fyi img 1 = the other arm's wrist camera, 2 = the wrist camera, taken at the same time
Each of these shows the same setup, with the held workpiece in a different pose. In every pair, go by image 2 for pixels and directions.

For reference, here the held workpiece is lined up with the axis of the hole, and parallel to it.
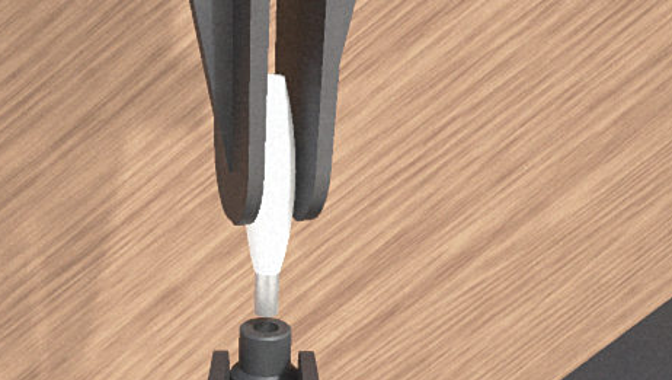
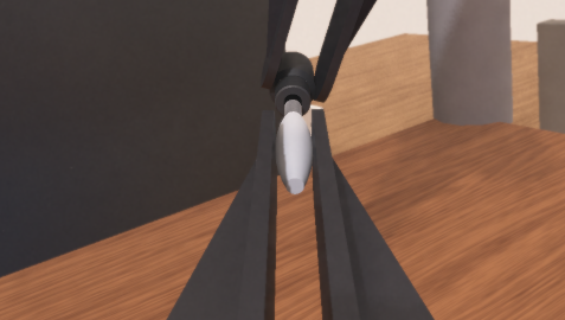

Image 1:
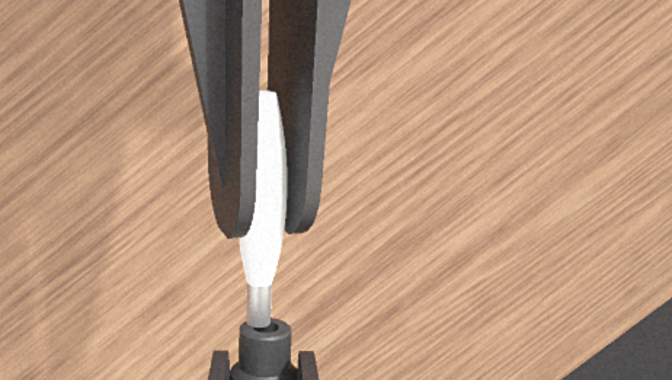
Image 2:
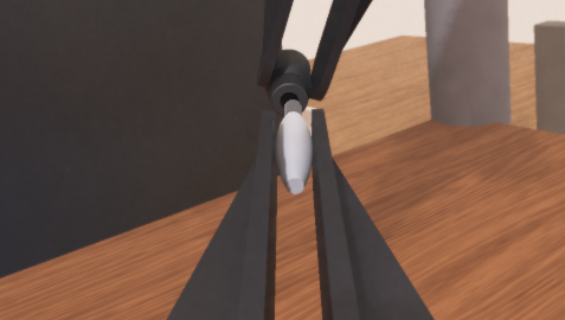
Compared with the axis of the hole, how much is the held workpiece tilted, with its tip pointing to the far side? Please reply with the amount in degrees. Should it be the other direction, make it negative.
0
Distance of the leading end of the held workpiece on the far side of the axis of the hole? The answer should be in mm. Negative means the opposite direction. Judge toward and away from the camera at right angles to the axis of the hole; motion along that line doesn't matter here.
+1.6
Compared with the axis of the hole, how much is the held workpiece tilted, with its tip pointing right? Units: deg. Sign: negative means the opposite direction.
0
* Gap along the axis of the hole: 0.2 mm
